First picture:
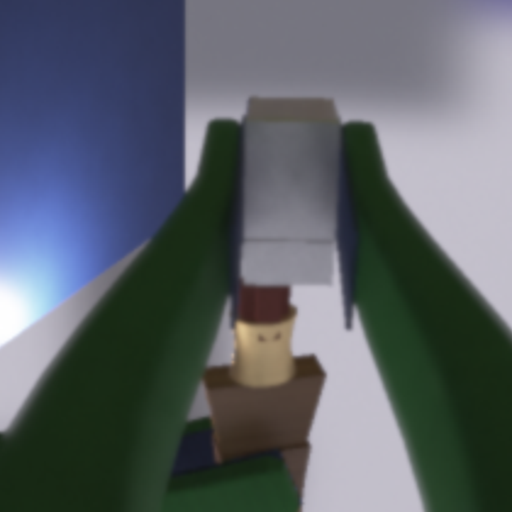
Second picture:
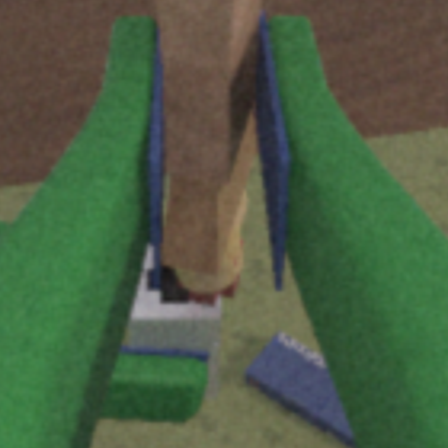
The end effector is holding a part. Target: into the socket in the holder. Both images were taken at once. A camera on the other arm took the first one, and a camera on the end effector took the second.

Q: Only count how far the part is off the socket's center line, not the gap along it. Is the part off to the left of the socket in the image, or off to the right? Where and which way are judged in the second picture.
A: It's off to the right.
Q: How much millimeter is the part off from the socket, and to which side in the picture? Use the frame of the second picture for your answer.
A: 4.6 mm to the right
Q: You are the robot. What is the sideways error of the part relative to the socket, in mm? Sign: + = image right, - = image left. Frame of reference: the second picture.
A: +4.6 mm
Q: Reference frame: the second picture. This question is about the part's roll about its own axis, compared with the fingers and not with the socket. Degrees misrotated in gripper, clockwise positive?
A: +15°
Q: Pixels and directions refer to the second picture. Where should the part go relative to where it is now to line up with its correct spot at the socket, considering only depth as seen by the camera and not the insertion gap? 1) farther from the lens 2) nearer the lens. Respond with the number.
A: 1
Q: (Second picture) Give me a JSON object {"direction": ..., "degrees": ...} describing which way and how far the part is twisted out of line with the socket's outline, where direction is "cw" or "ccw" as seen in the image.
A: {"direction": "cw", "degrees": 15}
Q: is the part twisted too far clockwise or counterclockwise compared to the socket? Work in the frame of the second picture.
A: clockwise
